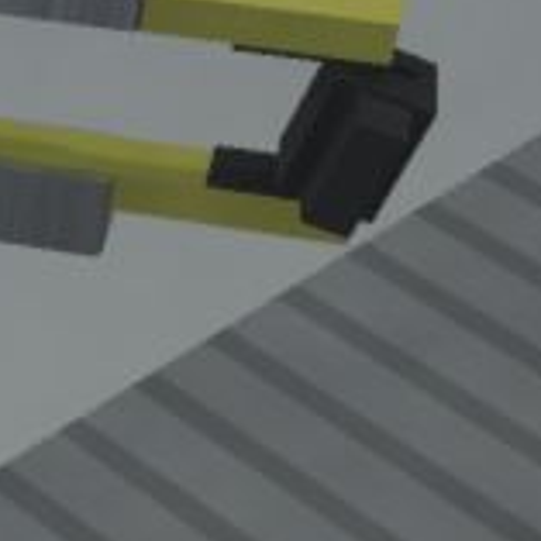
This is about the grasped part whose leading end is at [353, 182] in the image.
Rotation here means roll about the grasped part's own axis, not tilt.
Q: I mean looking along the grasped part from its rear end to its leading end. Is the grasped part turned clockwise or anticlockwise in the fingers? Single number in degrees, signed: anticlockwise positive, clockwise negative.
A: 15.5
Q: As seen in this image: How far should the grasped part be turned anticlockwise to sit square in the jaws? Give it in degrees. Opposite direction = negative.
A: 15.5
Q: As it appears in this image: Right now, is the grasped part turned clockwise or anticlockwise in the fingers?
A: Clockwise
